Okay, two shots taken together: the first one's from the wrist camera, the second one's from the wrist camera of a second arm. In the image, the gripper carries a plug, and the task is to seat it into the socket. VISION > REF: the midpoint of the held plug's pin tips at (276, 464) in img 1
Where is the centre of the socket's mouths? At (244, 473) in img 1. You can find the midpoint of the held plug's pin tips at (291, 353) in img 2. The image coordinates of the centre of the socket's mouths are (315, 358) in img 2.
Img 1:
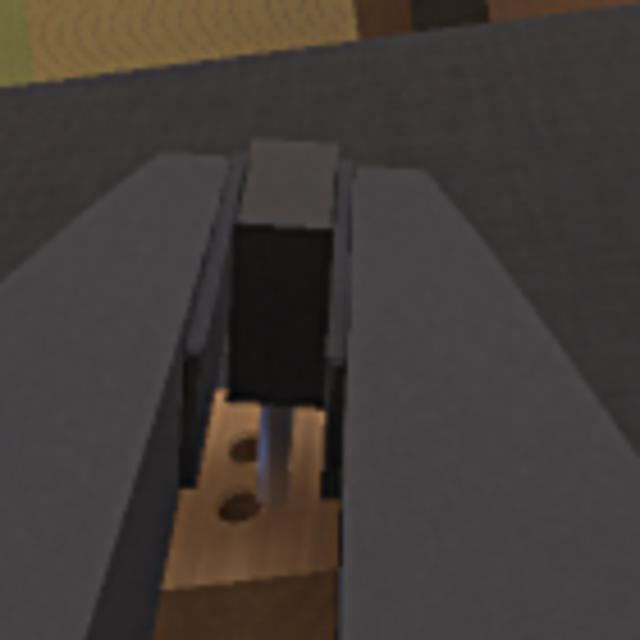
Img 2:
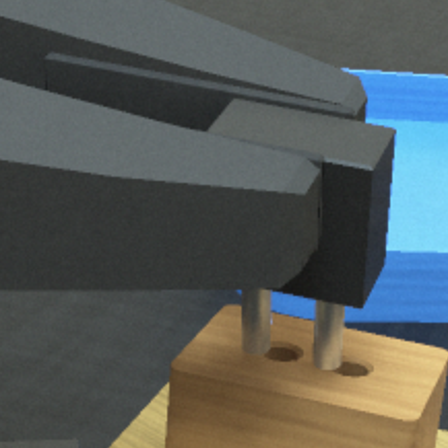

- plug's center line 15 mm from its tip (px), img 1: (284, 304)
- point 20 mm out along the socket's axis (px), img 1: (216, 263)
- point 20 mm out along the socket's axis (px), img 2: (335, 187)
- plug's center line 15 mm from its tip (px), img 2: (295, 235)
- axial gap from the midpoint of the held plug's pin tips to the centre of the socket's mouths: 1.7 mm
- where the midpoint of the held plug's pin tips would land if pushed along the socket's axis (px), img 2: (289, 367)
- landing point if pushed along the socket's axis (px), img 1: (278, 482)
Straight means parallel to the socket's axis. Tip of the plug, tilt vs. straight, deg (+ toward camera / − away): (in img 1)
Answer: -2°
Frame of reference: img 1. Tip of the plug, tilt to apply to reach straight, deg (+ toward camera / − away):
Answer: 2°
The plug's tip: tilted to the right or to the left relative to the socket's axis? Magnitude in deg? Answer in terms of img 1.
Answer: 11° left
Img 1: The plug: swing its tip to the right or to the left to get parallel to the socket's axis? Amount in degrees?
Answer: 11° right
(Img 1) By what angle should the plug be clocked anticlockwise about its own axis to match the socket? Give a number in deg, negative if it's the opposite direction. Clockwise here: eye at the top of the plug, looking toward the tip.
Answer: 0
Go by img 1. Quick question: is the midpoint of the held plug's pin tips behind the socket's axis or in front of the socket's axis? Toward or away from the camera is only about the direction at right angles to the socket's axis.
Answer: in front
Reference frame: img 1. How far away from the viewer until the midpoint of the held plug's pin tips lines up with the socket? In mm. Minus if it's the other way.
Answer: 2.5
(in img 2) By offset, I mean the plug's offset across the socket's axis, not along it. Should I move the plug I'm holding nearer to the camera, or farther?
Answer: I should move it farther.
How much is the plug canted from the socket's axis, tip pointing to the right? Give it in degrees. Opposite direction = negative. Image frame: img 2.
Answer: 3
